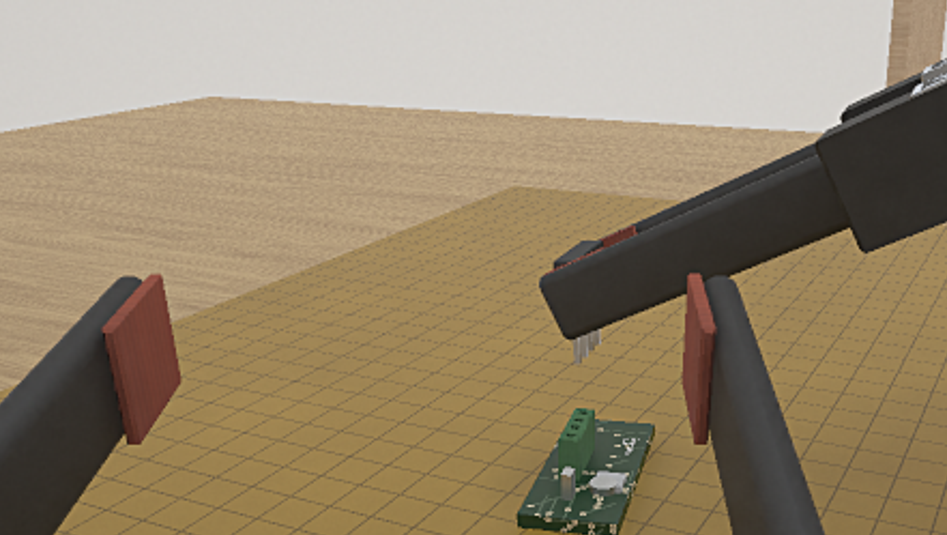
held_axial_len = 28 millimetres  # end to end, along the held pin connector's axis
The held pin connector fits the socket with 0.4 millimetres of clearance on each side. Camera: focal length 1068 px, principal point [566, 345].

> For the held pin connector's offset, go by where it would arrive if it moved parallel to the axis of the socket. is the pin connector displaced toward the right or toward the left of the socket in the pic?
toward the right
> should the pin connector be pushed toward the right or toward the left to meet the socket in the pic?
toward the left
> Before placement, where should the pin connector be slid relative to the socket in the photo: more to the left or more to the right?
It should be slid more to the left.
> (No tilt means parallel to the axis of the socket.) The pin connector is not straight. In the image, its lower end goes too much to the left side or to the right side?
right
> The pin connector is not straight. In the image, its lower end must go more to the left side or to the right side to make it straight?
left
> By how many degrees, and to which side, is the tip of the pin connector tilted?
5° to the right
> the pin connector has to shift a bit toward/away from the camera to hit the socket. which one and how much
away, 3.2 mm
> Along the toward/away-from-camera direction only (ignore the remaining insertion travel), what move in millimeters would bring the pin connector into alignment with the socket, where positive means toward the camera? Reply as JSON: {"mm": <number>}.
{"mm": -3.2}
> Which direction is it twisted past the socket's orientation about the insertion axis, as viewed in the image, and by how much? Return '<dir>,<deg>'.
clockwise,7
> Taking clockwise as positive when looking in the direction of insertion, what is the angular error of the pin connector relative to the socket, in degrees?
7°
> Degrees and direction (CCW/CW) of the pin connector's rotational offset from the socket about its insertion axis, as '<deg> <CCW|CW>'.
7 CW
